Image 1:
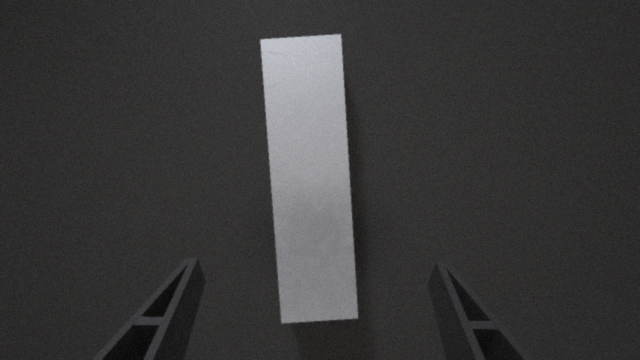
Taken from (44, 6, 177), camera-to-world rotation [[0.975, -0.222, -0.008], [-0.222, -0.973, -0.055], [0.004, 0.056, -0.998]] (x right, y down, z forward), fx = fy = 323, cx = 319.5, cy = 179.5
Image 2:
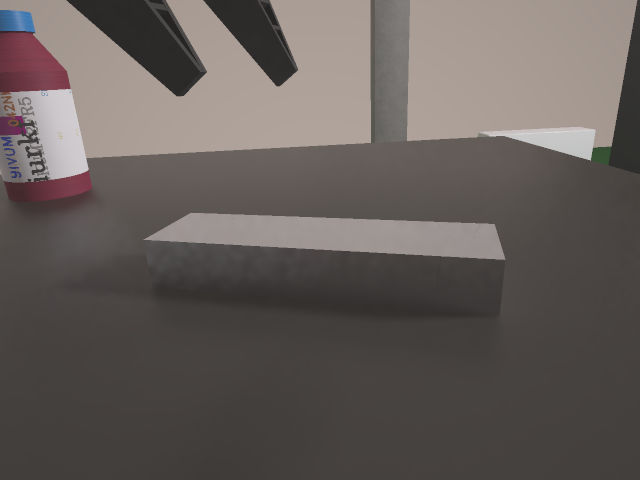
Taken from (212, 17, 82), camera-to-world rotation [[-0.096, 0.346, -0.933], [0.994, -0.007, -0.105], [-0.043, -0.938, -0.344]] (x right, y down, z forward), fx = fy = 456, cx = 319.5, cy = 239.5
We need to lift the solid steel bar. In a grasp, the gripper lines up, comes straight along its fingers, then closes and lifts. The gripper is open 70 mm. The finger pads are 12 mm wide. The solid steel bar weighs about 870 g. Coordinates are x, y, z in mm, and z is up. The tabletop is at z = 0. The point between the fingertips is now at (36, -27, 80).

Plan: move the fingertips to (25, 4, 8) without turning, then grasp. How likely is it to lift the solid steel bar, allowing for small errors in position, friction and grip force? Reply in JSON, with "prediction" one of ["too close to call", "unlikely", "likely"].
{"prediction": "too close to call"}

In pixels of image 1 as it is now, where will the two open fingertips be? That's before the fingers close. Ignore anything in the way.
(216, 173) and (350, 175)

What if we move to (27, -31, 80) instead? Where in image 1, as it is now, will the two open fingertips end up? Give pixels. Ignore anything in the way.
(174, 289) and (403, 292)

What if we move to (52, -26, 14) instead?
(277, 218) and (415, 220)

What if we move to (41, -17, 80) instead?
(210, 235) and (441, 239)
